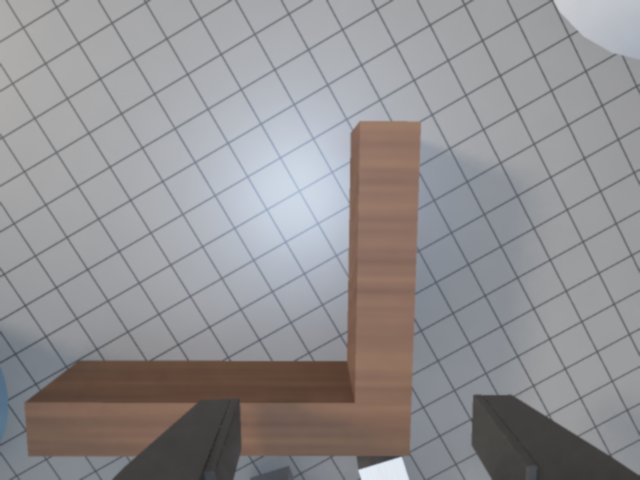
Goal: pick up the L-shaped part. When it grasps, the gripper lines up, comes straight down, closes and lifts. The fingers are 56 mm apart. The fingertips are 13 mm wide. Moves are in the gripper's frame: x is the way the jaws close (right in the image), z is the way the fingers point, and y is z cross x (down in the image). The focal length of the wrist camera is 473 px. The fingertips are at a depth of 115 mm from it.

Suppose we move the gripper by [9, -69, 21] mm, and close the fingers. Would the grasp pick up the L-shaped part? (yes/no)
yes

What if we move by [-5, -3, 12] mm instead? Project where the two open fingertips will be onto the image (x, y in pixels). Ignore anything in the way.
[228, 390] and [437, 387]
